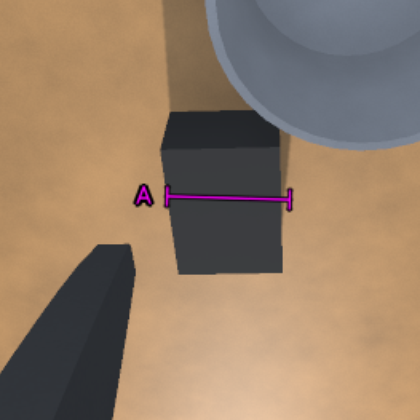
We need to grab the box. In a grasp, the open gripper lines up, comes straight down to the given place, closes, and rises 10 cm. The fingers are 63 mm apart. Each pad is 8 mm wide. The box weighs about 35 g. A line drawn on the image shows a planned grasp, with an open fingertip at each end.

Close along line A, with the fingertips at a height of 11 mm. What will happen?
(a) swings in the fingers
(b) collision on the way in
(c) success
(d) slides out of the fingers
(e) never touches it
c
